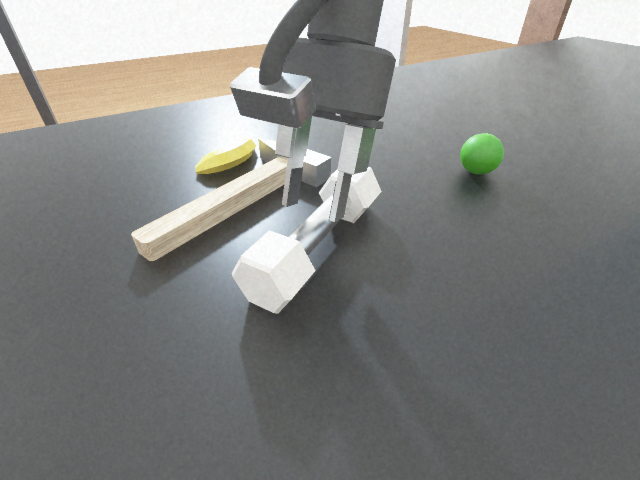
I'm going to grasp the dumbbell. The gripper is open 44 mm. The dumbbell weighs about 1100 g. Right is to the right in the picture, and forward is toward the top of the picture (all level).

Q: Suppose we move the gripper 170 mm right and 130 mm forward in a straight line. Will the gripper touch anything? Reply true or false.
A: true
